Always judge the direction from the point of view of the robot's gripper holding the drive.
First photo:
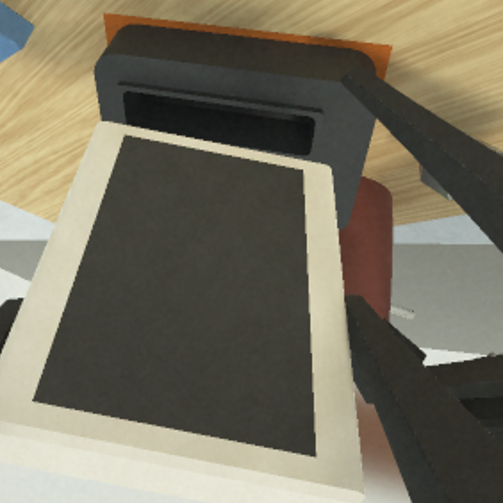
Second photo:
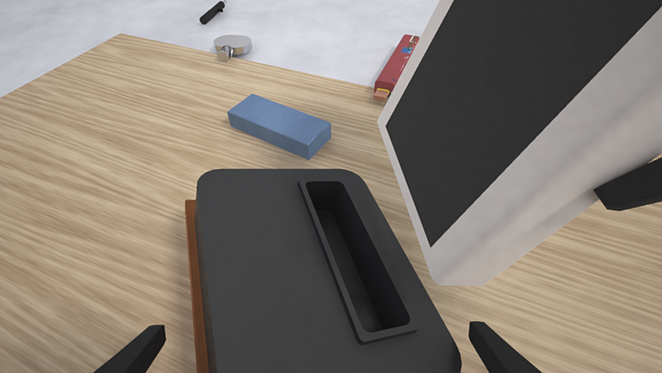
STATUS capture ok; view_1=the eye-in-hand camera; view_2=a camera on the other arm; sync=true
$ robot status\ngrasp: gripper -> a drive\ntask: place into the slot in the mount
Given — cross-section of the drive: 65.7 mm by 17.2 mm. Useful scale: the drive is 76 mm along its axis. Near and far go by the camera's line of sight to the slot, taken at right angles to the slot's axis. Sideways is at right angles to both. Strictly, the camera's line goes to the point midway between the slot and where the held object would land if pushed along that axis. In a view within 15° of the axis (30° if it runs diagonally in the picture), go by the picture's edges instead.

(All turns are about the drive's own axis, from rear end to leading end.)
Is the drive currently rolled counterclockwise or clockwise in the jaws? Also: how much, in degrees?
Clockwise, 9°
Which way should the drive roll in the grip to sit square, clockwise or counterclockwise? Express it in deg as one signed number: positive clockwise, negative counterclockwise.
-9
